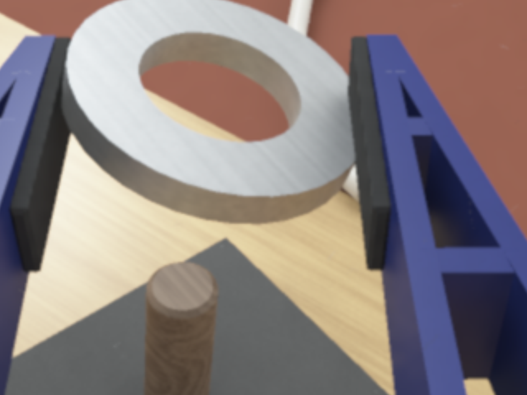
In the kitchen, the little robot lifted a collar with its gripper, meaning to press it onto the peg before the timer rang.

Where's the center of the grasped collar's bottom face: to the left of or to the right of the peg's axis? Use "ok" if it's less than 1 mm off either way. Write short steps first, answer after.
Leading end at (211, 113), peg at (182, 285)
Gap along the axis ≈ 42.4 mm
Pushed straight on, it lands at (197, 313)
Its miss has a component of 16.4 px to the right
Scale that way ≈ 6.15 px/mm
Offset = 16.4 / 6.15 = 2.7 mm
Answer: Right
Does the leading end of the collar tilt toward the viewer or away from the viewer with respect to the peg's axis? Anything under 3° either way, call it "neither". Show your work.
Leading end at (211, 113)
10 mm back along its center line: (231, 55)
If it were straight, that would be at (215, 53)
The difference has a component of 0.6 px away from the viewer
At about 4.68 px/mm, that's 0.6 / 4.68 = 0.1 mm
Its back end leans asin(0.1 / 10) = 1° that way, so its leading end points toward the viewer
Answer: neither
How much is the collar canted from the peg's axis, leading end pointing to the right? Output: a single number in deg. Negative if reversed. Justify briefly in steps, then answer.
Leading end at (211, 113)
10 mm back along its center line: (231, 55)
If it were straight, that would be at (215, 53)
The difference has a component of 16.0 px to the right
At about 7.79 px/mm, that's 16.0 / 7.79 = 2.1 mm
Its back end leans asin(2.1 / 10) = 12° that way, so its leading end points to the left
Answer: -12
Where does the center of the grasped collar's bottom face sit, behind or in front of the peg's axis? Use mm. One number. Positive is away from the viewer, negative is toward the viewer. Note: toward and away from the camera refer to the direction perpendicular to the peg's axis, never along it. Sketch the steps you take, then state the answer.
Leading end at (211, 113), peg at (182, 285)
Gap along the axis ≈ 42.4 mm
Pushed straight on, it lands at (197, 313)
Its miss has a component of 27.1 px toward the viewer
Scale that way ≈ 4.89 px/mm
Offset = 27.1 / 4.89 = 5.5 mm
Answer: -5.5
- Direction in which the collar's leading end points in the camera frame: [-0.29, 0.76, 0.58]
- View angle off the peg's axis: 40°
